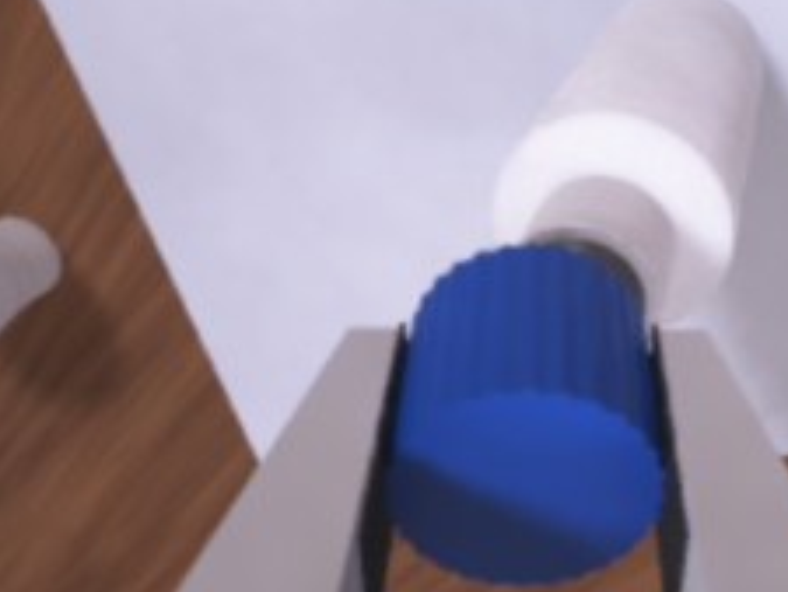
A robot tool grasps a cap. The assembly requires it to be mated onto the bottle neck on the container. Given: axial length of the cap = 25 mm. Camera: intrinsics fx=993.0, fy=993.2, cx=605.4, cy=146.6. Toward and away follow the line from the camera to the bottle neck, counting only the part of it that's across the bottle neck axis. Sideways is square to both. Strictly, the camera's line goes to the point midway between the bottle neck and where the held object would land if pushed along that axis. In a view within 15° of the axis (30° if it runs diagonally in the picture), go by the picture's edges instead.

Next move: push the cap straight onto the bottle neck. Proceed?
Not yet. Swing the cap's rear end 16° to the left, pivoting on its leading end. Move the cap 4 mm to the right. Then slide it straight on.
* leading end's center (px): (529, 338)
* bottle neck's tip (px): (579, 297)
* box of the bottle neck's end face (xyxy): [504, 227, 657, 364]
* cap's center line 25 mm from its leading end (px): (525, 495)
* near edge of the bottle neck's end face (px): (609, 235)
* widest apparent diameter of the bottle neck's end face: 157 px
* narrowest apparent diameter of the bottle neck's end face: 132 px
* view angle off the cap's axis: 40°
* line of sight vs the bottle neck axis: 33°
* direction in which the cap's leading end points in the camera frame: [-0.05, -0.49, 0.87]
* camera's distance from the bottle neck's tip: 14.1 cm
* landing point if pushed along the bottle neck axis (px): (556, 283)
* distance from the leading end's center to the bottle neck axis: 4 mm
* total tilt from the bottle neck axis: 16°
